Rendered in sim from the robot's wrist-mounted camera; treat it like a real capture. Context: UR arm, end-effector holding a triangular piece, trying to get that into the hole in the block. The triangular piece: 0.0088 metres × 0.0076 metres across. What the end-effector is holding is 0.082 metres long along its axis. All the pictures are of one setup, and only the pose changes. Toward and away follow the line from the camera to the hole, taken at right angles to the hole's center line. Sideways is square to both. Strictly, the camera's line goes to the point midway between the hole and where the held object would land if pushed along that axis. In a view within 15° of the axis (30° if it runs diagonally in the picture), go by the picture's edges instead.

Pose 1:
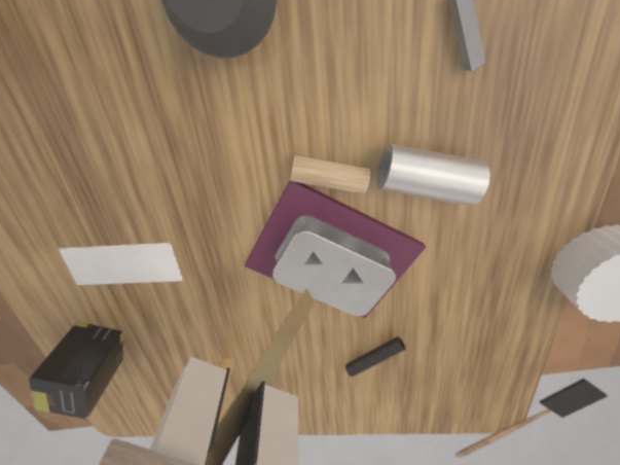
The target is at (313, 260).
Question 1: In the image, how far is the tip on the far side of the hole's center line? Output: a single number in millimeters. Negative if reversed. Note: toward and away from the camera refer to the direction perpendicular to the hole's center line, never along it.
2

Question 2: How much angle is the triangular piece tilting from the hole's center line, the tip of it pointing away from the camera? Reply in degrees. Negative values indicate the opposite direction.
0

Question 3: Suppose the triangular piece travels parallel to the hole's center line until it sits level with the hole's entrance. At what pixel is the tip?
(307, 263)

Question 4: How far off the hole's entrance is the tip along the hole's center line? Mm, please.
27 mm

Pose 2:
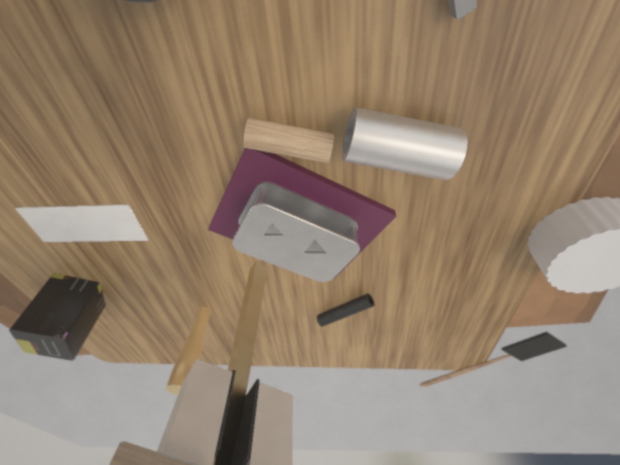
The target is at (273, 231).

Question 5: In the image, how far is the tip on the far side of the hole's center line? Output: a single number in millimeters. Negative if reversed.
1

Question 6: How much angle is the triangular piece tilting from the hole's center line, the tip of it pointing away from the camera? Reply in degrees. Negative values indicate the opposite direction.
0

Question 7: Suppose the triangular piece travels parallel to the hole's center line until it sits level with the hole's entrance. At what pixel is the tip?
(265, 231)

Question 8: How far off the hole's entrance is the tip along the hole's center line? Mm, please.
24 mm

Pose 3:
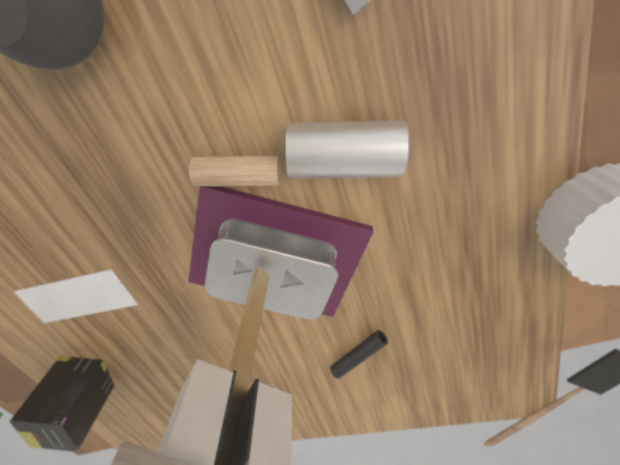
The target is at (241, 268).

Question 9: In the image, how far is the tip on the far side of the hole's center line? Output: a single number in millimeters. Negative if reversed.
-4

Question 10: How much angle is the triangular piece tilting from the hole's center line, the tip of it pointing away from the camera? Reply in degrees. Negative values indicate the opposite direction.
-6

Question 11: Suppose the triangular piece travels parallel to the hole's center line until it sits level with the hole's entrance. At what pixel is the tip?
(261, 267)

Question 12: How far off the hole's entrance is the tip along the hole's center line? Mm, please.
4 mm

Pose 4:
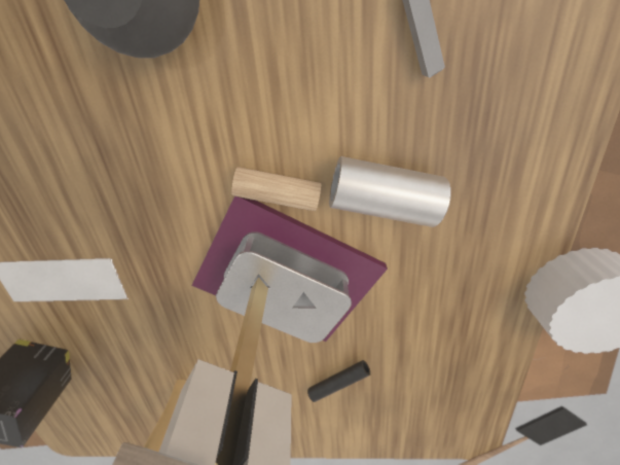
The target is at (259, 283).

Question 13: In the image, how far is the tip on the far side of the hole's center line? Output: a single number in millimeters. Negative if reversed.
0

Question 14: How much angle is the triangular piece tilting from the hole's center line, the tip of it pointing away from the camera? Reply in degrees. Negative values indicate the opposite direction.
0

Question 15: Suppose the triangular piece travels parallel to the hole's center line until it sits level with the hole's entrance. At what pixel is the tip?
(259, 283)

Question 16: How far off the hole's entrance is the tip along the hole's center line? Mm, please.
1 mm

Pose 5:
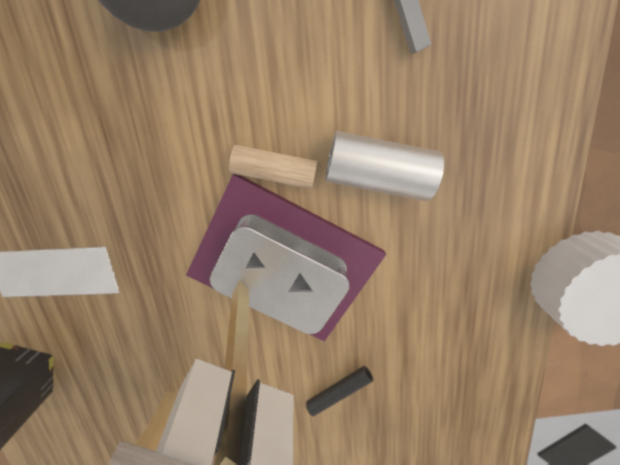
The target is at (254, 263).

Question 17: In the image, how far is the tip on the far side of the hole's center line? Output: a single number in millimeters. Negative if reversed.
16

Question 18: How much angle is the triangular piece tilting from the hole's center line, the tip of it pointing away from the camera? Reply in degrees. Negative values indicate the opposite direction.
-2

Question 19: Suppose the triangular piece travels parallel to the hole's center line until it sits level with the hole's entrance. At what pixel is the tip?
(240, 286)

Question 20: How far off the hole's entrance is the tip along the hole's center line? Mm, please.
1 mm

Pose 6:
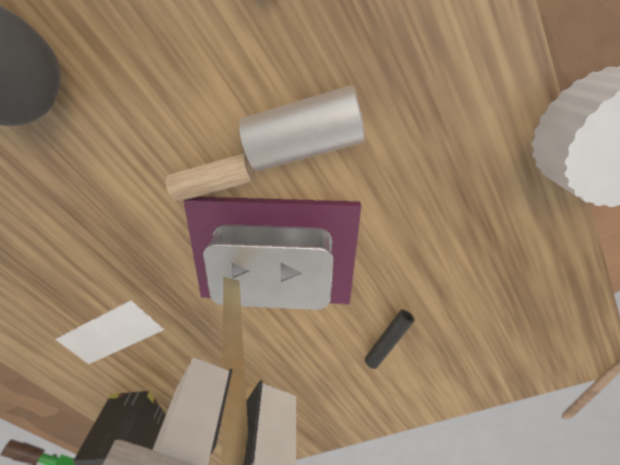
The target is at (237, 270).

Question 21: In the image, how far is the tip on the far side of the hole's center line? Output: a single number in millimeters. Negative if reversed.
4

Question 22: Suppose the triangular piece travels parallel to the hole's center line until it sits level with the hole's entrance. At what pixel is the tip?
(232, 275)

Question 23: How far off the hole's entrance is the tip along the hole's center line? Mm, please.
5 mm

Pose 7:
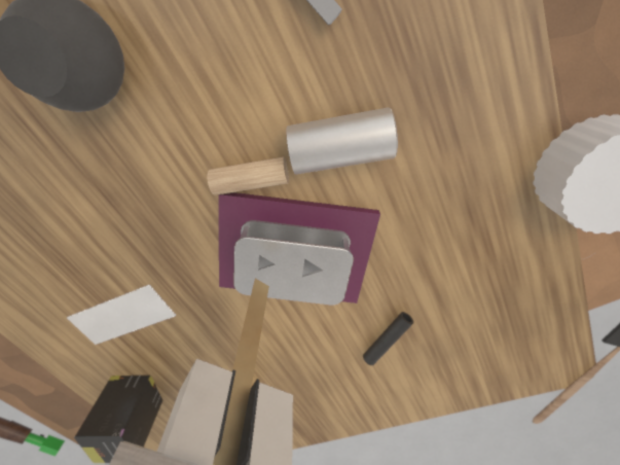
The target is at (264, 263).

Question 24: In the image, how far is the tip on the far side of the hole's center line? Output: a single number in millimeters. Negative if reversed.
0

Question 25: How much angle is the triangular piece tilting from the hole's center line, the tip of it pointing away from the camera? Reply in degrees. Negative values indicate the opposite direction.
0

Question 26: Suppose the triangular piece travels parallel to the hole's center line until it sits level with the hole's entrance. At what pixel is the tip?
(264, 263)

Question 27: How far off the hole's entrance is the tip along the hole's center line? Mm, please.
19 mm

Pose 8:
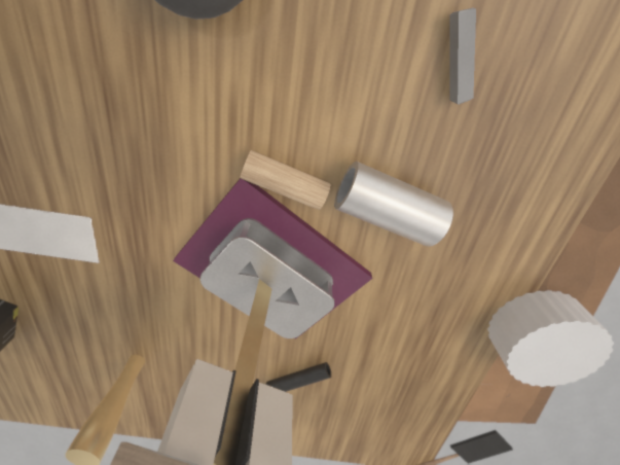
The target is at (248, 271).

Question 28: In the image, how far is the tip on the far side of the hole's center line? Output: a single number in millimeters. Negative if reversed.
7

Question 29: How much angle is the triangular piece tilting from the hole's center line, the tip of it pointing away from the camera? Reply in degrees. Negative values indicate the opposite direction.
1

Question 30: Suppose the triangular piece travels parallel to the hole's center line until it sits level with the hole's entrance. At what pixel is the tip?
(262, 284)

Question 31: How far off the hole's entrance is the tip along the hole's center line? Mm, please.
1 mm
